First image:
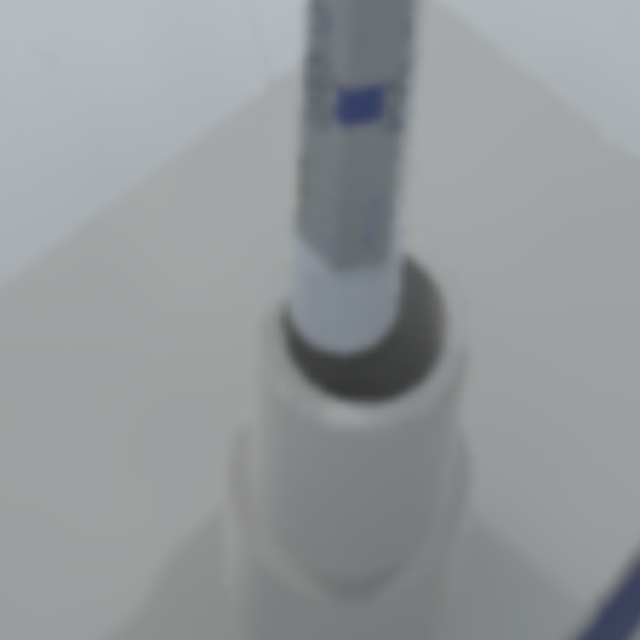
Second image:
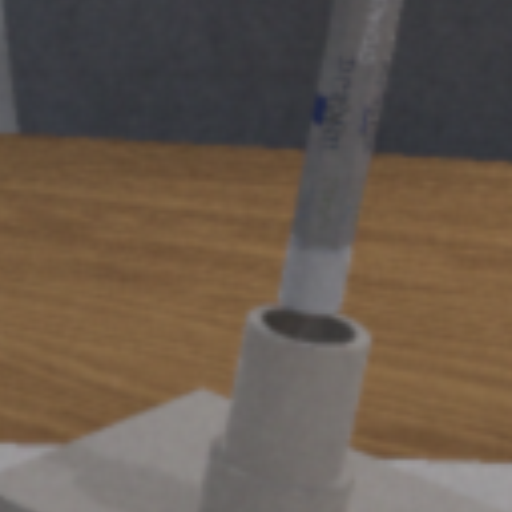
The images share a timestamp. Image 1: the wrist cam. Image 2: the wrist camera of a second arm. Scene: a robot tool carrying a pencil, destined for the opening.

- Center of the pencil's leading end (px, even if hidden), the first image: (342, 306)
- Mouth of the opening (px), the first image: (364, 319)
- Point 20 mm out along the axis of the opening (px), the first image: (379, 171)
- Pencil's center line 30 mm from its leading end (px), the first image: (361, 73)
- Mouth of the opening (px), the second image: (309, 326)
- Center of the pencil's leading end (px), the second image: (307, 309)
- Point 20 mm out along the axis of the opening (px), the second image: (334, 202)
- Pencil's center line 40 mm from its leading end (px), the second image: (357, 57)
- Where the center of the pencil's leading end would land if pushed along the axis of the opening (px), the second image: (305, 321)
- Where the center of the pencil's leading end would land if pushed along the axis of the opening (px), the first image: (341, 319)
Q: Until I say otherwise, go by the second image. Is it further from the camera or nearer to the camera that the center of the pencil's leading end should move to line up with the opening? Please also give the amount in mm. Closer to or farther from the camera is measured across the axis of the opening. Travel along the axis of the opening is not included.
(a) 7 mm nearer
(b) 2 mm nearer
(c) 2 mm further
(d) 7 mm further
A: b
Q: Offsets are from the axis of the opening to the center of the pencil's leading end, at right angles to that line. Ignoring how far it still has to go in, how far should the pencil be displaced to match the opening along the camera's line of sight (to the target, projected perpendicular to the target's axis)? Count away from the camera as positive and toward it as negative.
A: -2 mm
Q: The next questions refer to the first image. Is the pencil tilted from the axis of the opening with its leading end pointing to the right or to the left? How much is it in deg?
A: 0°
